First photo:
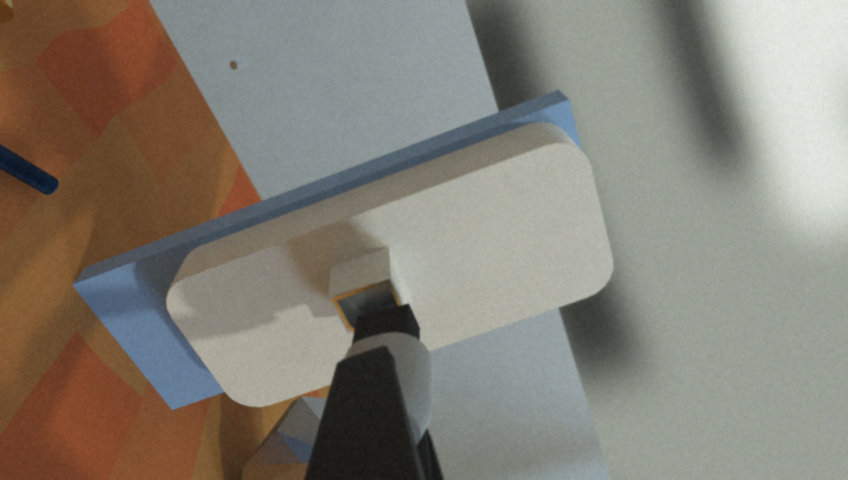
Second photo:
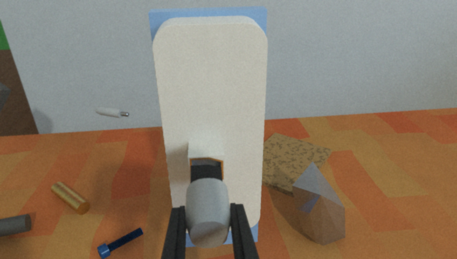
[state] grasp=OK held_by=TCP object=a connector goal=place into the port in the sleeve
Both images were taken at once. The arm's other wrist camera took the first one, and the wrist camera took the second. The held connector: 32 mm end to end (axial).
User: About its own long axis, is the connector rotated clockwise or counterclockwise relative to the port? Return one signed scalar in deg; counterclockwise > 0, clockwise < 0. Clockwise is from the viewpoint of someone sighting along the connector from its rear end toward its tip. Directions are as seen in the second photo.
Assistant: -1
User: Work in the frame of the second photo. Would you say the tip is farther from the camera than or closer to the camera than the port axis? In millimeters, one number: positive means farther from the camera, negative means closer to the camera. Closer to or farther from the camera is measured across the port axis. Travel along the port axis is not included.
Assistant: -5.5
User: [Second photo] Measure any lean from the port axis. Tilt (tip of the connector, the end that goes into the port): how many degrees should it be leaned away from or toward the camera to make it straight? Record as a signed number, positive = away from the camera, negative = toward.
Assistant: 7°
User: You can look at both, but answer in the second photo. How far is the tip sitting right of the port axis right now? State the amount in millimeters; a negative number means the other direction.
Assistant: -0.4
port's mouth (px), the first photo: [372, 312]
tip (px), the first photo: [392, 329]
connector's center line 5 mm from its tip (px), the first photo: [391, 343]
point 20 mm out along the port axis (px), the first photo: [372, 362]
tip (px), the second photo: [206, 175]
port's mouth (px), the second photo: [207, 171]
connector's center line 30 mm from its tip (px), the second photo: [208, 230]
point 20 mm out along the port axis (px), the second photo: [208, 198]
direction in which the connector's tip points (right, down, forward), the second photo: [-0.08, -0.58, 0.81]
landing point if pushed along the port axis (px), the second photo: [205, 161]
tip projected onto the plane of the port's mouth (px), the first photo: [391, 304]
